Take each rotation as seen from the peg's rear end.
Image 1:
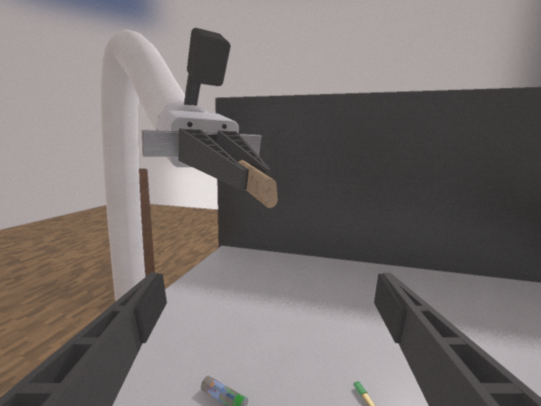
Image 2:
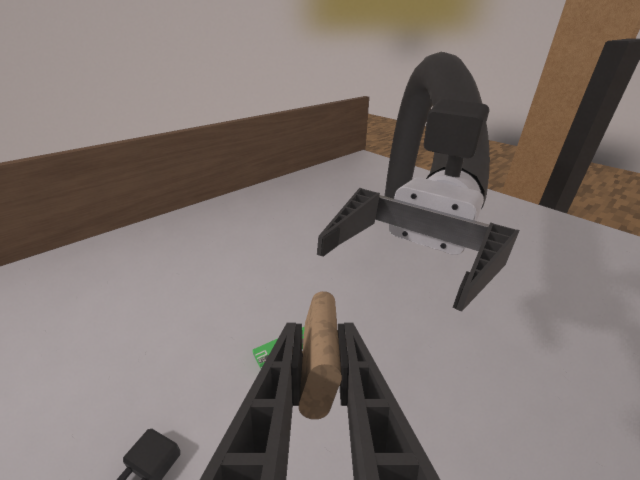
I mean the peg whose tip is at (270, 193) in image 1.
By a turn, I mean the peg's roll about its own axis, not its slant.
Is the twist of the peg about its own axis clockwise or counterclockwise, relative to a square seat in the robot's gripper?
Clockwise
